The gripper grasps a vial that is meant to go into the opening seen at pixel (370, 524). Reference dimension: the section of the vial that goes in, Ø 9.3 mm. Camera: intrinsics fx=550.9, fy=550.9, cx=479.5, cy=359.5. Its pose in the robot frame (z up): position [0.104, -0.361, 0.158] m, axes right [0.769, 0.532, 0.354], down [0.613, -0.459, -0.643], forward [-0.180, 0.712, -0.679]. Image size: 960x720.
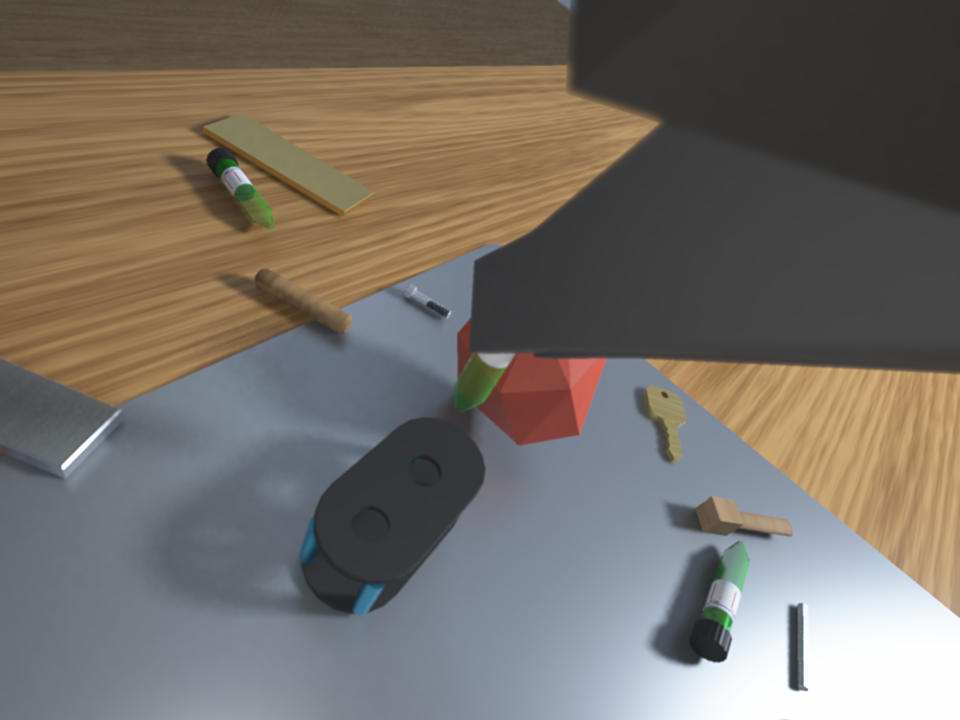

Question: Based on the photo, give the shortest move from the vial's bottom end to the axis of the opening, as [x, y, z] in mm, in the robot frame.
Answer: [2.9, -35.5, 0.0]

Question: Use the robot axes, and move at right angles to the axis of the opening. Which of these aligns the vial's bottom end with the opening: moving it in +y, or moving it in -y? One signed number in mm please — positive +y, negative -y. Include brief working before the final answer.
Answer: Move right ≈ -6.4 mm, along [0.97, 0.26, 0.00]
Move away from the camera ≈ -35.0 mm, along [-0.26, 0.97, 0.00]
y: -6.4 × 0.26 + -35.0 × 0.97 = -35.6 mm
So: -35.6

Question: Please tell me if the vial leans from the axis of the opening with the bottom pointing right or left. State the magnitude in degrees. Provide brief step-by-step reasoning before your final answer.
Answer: Bottom at [459, 409]
20 mm back along its center line: [487, 364]
If it were straight, that would be at [484, 364]
The difference has a component of 2.4 px right
At about 3.82 px/mm, that's 2.4 / 3.82 = 0.6 mm
Its tail end leans asin(0.6 / 20) = 2° that way, so its bottom points left
So: Left, 2 deg

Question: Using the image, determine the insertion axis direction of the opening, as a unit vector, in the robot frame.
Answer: [0.00, 0.00, -1.00]

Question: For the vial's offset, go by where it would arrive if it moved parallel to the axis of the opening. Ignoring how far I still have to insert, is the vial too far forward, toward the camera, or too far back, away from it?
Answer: It's too far back.

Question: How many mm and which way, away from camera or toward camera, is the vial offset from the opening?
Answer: 35.0 mm away from the camera.

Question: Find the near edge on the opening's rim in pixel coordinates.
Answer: [361, 540]

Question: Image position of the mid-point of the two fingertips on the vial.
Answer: [515, 310]

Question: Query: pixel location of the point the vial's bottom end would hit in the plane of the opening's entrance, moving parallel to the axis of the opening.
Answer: [441, 440]

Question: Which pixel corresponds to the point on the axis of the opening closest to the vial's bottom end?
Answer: [385, 494]

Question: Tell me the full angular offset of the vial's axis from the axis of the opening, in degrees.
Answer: 3 deg
